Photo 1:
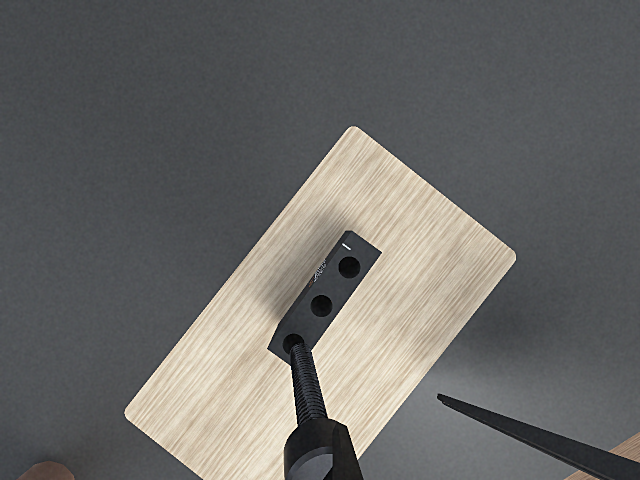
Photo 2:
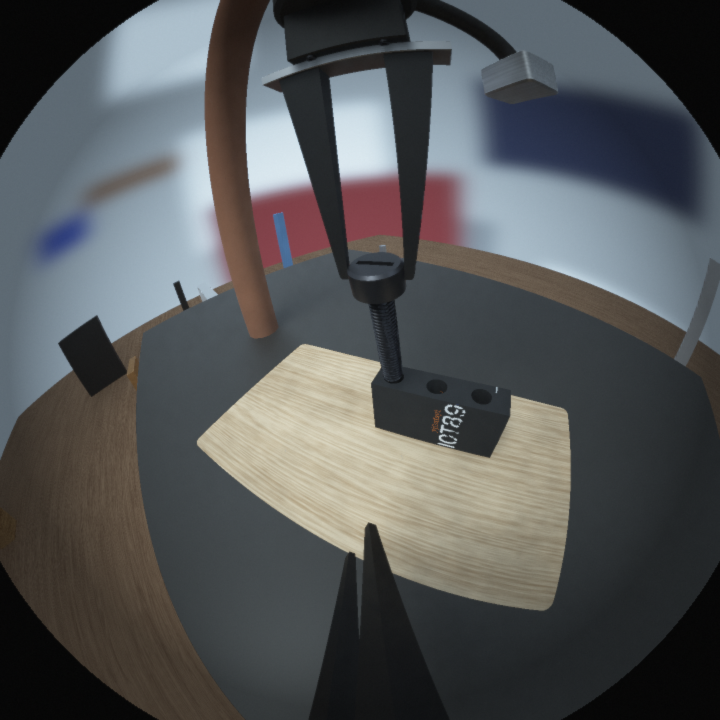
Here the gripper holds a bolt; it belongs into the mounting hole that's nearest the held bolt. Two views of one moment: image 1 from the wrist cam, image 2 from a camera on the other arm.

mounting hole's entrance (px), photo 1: (293, 344)
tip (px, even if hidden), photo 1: (300, 352)
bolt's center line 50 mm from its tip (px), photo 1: (309, 403)
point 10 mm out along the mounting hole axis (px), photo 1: (292, 350)
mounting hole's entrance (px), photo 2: (393, 376)
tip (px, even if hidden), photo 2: (392, 374)
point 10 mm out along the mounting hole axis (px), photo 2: (393, 366)
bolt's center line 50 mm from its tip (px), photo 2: (385, 324)
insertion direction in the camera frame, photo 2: [0.10, 0.80, 0.60]
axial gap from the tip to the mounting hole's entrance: 8.0 mm
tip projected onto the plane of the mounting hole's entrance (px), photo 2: (392, 381)
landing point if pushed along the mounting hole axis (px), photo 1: (301, 347)
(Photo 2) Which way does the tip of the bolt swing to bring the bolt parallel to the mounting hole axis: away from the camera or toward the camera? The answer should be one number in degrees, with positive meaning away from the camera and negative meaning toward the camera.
-11.5
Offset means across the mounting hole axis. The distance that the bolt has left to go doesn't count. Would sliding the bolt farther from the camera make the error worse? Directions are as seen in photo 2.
No
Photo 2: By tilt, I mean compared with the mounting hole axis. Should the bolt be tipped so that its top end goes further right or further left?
right
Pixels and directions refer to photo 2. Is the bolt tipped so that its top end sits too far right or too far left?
left
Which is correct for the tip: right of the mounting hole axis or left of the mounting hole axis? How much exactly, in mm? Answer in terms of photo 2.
left, 0.9 mm
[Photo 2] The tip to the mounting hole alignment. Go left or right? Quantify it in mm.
right, 0.9 mm
